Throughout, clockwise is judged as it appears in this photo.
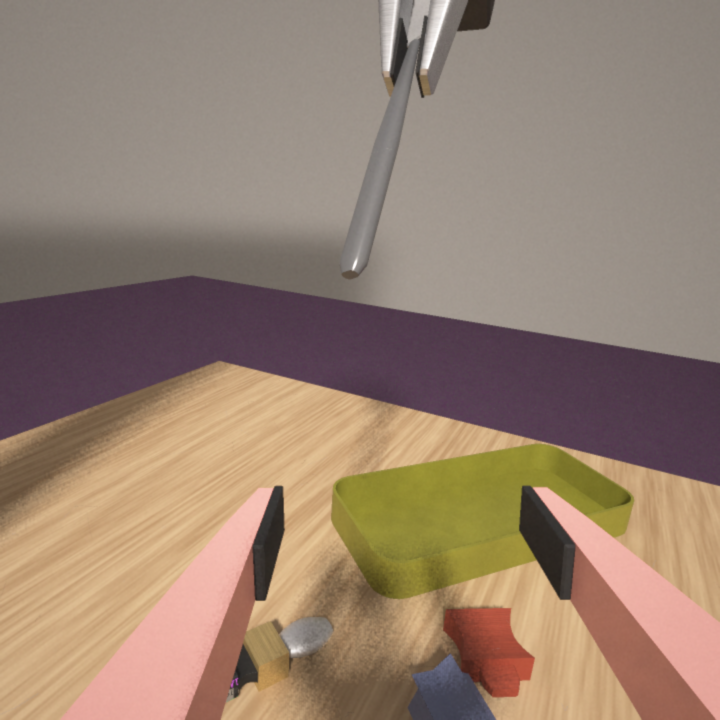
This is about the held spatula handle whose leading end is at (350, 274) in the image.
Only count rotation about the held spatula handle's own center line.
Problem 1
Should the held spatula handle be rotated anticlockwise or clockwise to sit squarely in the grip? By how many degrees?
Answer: clockwise, 29 degrees
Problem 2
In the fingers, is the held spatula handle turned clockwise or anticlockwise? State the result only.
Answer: anticlockwise
